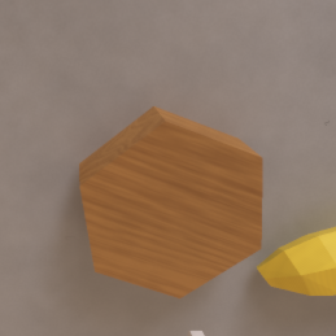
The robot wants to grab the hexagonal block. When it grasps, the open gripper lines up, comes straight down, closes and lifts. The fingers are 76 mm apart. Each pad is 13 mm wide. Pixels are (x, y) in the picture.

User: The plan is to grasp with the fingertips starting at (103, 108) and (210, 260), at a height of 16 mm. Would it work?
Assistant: No
